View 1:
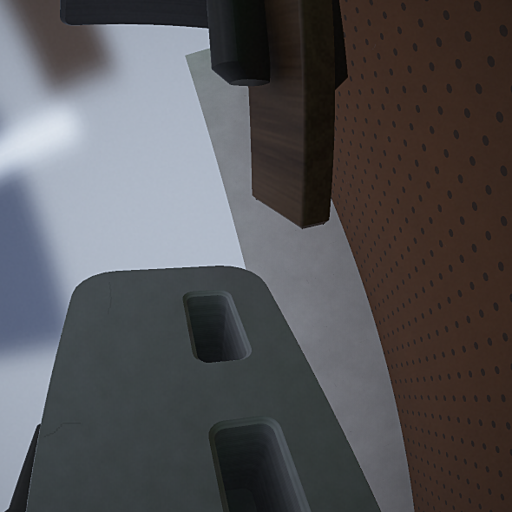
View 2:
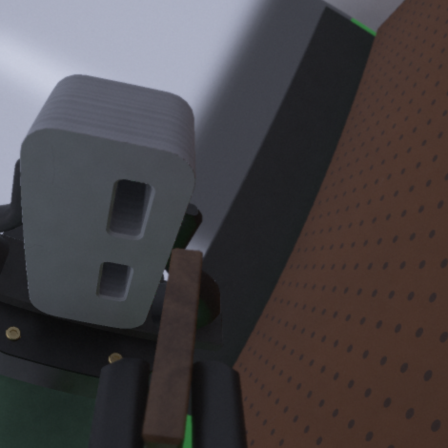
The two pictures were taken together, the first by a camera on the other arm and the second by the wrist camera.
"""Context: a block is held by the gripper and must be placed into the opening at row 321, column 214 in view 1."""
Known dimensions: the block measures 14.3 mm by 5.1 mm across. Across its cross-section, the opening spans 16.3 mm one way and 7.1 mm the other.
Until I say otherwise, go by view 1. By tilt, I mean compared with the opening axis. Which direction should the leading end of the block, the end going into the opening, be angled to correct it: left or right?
left
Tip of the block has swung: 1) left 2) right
2
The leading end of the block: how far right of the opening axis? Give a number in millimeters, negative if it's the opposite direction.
9
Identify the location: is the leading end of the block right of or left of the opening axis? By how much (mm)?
right, 9 mm
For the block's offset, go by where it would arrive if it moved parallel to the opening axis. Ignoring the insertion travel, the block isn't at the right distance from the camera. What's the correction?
Bring it closer to the camera.
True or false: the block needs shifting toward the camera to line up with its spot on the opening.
True
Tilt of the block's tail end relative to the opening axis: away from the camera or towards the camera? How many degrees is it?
towards, 2°
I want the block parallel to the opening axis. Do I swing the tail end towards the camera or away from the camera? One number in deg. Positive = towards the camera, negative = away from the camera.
-2
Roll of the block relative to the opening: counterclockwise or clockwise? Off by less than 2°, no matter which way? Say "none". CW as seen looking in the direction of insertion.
counterclockwise
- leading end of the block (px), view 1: (287, 210)
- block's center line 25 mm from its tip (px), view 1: (285, 39)
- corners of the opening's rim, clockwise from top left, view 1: (185, 293), (225, 291), (249, 355), (199, 360)
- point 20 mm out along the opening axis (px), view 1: (220, 197)
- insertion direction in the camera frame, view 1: [-0.01, 0.88, 0.48]
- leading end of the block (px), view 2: (186, 272)
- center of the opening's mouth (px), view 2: (129, 211)
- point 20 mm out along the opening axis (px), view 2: (117, 291)
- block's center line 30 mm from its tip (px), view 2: (164, 439)
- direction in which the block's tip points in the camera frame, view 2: [0.10, -0.60, 0.79]
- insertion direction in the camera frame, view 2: [0.01, -0.61, 0.79]
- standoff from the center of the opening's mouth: 16 mm
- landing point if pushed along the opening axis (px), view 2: (186, 208)
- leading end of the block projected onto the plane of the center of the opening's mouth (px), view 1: (274, 300)
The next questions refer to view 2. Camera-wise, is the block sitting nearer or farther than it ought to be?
nearer
